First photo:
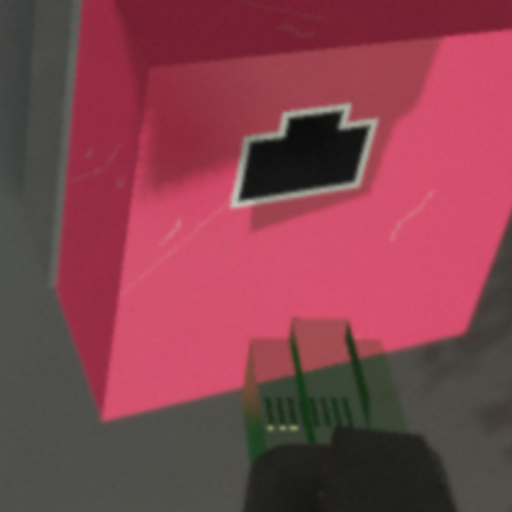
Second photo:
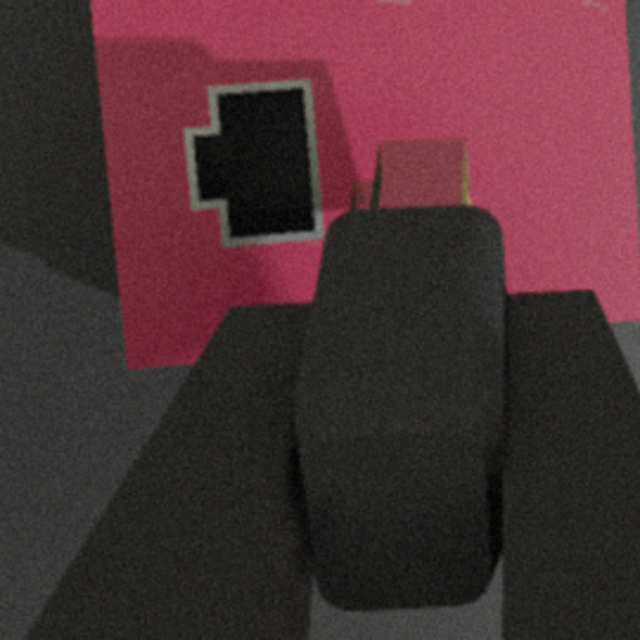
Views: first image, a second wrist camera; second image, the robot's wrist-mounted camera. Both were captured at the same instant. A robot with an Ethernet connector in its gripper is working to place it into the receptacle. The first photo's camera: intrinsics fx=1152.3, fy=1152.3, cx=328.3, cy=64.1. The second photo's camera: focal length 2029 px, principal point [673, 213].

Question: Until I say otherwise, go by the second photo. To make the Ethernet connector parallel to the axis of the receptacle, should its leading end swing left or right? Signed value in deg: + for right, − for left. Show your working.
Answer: Leading end at [427, 205]
30 mm back along its center line: [409, 406]
If it were straight, that would be at [469, 266]
The difference has a component of 59.7 px left
At about 15.58 px/mm, that's 59.7 / 15.58 = 3.8 mm
Its back end leans asin(3.8 / 30) = 7° that way, so its leading end points right
=> -7
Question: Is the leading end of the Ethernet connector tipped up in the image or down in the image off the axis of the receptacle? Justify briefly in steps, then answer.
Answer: Leading end at [427, 205]
30 mm back along its center line: [409, 406]
If it were straight, that would be at [469, 266]
The difference has a component of 142.1 px down in the image
At about 15.26 px/mm, that's 142.1 / 15.26 = 9.3 mm
Its back end leans asin(9.3 / 30) = 18° that way, so its leading end points up in the image
=> Up
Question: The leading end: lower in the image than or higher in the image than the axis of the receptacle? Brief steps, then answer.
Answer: Leading end at [427, 205], receptacle at [266, 163]
Gap along the axis ≈ 13.0 mm
Pushed straight in, it lands at [413, 185]
Its miss has a component of 25.7 px down in the image
Scale that way ≈ 11.87 px/mm
Offset = 25.7 / 11.87 = 2.2 mm
=> Lower
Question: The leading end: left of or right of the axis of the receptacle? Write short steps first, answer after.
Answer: Leading end at [427, 205], receptacle at [266, 163]
Gap along the axis ≈ 13.0 mm
Pushed straight in, it lands at [413, 185]
Its miss has a component of 146.6 px right
Scale that way ≈ 12.09 px/mm
Offset = 146.6 / 12.09 = 12.1 mm
=> Right
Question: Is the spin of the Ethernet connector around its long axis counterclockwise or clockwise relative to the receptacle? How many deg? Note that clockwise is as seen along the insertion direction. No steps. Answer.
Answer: 0 deg
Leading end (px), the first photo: [310, 365]
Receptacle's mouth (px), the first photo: [304, 162]
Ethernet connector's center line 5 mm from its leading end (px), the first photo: [319, 406]
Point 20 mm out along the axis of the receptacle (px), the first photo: [407, 324]
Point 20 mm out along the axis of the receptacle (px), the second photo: [269, 193]
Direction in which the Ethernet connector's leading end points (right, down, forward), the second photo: [-0.07, -0.44, 0.90]
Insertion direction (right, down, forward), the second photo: [-0.21, -0.13, 0.97]
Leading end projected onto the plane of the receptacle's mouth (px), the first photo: [254, 261]
